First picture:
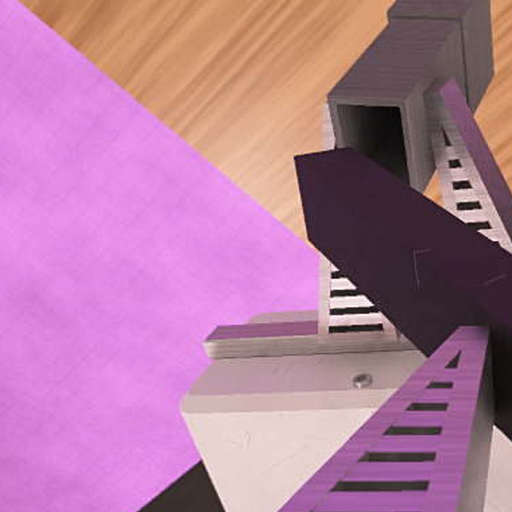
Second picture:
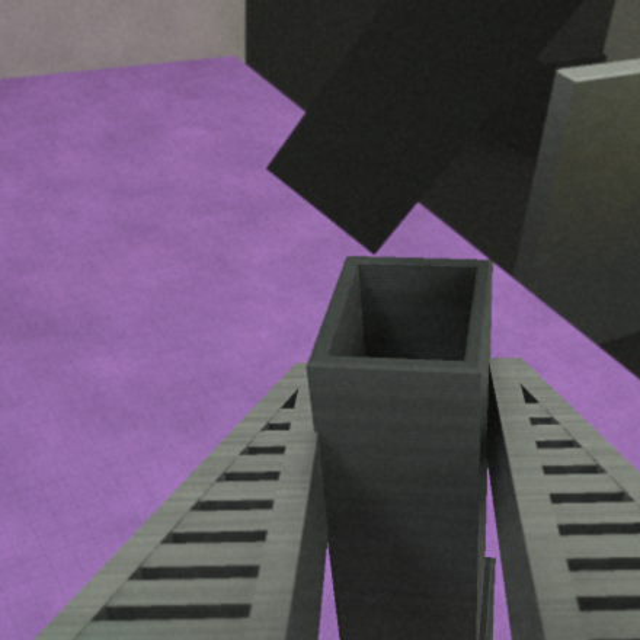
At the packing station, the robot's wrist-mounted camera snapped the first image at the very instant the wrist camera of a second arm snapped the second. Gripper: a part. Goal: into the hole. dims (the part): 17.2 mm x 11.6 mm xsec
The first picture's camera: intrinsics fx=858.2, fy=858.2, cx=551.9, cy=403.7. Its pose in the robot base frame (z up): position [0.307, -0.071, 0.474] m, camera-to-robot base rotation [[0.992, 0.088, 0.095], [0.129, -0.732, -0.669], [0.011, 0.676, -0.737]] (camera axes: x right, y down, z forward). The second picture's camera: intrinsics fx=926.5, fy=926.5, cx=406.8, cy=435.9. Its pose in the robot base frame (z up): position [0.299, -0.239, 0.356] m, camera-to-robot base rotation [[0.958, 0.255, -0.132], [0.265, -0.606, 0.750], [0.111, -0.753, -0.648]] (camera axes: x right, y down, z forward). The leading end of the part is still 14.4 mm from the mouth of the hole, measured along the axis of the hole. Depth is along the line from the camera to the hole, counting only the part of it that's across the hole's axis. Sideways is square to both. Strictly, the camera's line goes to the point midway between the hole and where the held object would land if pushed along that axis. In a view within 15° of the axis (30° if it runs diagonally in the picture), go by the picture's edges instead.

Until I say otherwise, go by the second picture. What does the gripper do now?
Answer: Swing the part's back end 40° left, pivoting on its tip. Roll it 2° counterclockwise, as seen from its back end. Move the part 6.0 mm right and 1.9 mm farther from the camera. Then push it straight in.
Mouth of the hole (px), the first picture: (374, 150)
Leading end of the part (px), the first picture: (329, 193)
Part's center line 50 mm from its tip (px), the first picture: (432, 278)
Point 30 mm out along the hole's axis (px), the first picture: (327, 220)
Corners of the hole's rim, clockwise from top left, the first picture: (335, 104), (399, 107), (410, 193), (351, 189)
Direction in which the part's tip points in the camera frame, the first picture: [-0.52, -0.45, 0.73]
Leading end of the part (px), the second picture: (338, 186)
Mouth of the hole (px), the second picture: (406, 306)
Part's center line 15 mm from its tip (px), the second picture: (439, 53)
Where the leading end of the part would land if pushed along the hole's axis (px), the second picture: (349, 319)
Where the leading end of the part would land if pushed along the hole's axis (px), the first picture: (351, 162)
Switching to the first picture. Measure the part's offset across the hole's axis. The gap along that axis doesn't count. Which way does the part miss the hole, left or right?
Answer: left
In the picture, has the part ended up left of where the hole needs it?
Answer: Yes
